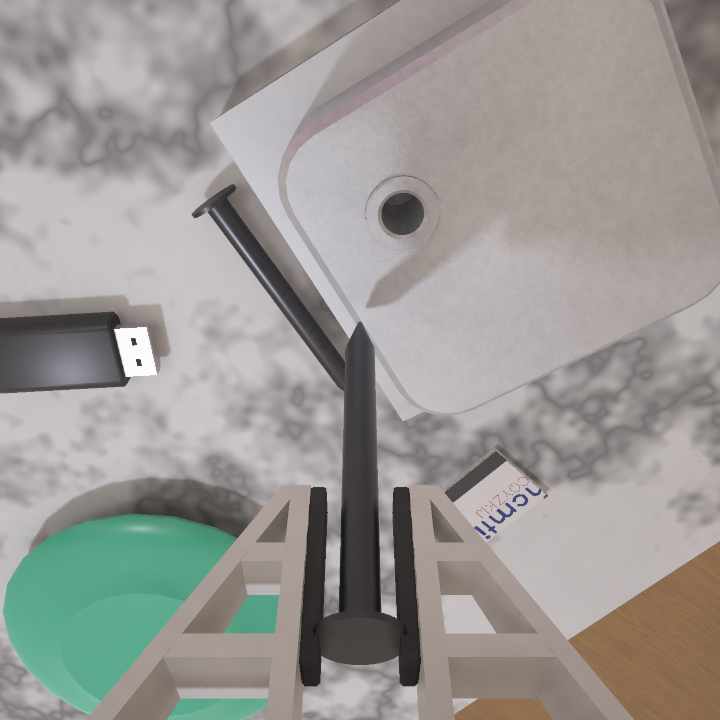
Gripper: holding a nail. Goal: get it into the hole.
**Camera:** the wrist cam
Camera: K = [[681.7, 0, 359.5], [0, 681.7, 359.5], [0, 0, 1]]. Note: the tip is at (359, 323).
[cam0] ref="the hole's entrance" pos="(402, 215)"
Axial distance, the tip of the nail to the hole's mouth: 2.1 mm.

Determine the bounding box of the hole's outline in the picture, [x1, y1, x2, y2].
[381, 193, 424, 235]
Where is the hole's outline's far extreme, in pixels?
(404, 236)
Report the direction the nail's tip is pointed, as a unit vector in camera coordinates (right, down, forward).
[0.00, -0.65, 0.76]
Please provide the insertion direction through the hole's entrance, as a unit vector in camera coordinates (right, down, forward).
[0.00, -0.46, 0.89]
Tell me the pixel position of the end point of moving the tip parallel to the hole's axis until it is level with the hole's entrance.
(359, 318)
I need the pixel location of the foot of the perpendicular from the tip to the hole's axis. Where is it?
(403, 218)
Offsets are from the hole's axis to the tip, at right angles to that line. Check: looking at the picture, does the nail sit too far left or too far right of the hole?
Too far left
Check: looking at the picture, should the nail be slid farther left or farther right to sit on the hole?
Farther right
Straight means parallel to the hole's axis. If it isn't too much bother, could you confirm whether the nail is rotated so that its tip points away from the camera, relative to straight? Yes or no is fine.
No
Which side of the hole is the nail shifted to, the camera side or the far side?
The far side, 20 mm.
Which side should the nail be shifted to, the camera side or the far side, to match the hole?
The camera side, 20 mm.
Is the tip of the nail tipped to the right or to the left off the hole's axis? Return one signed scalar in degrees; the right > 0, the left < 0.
2
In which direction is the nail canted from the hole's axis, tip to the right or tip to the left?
Right
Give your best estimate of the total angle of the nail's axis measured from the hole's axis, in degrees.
13 deg
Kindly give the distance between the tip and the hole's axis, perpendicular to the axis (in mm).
23 mm
